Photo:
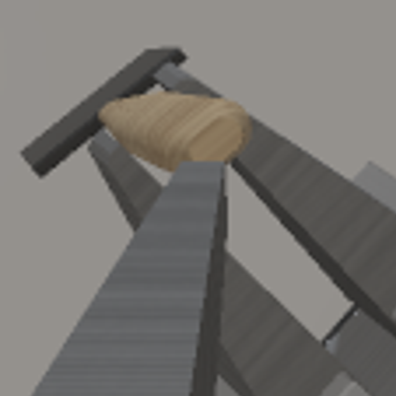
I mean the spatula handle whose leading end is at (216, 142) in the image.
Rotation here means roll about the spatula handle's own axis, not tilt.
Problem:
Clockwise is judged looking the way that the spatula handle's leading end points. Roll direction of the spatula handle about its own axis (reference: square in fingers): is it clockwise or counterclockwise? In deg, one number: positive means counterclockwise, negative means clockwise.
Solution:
7

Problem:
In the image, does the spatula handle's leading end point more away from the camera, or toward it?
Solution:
Toward

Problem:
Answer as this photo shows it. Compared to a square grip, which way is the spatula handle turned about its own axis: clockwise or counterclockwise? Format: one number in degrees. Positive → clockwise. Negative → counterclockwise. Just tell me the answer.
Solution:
7
